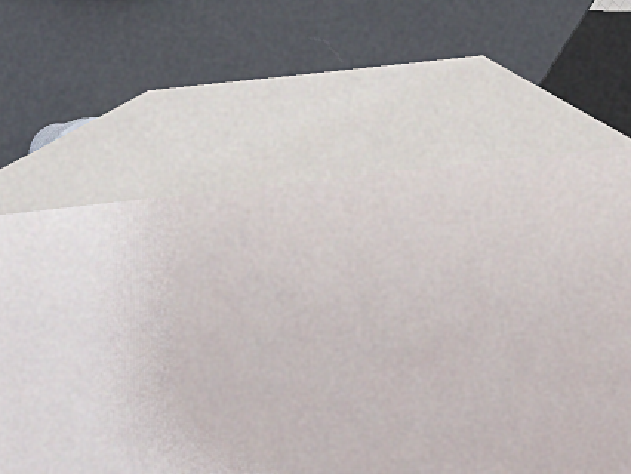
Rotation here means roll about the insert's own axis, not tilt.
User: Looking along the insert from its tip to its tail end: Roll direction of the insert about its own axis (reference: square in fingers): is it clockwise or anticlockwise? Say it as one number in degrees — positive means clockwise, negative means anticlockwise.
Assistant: +4.6

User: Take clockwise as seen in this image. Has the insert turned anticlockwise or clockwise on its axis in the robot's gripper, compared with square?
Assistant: anticlockwise

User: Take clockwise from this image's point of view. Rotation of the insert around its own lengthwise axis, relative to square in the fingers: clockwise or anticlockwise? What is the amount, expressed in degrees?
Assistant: anticlockwise, 4.6°
